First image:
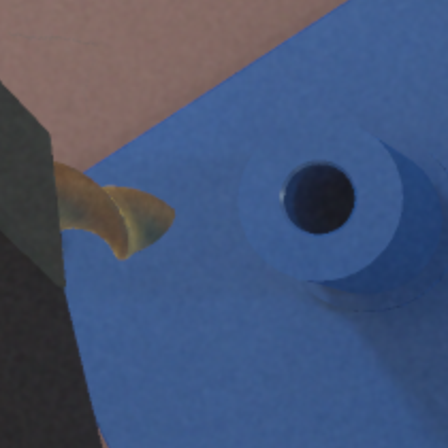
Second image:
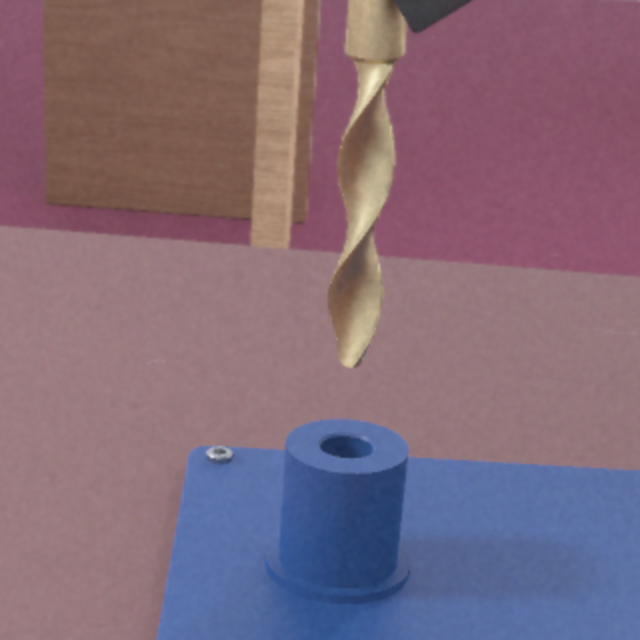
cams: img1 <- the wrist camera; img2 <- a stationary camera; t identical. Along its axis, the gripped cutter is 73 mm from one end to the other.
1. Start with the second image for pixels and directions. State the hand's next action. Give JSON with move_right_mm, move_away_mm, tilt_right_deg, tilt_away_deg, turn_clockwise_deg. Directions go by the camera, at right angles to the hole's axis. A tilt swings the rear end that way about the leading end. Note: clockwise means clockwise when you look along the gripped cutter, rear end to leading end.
{"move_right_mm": 0.6, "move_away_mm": 13.1, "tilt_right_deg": 0, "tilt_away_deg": 0, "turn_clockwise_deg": 0}
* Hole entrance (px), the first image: [317, 198]
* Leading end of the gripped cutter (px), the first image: [146, 229]
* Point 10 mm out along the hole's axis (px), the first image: [289, 186]
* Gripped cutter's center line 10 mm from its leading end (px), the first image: [105, 218]
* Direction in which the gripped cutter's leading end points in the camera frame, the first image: [0.52, 0.19, 0.83]
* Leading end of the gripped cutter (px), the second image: [350, 357]
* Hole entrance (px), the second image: [346, 445]
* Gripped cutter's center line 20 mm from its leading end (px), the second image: [361, 215]
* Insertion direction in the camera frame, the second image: [-0.01, 0.88, 0.47]
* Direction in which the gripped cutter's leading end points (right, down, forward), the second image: [-0.01, 0.88, 0.47]
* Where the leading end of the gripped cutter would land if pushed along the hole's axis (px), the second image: [339, 485]
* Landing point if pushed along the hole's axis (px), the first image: [214, 249]
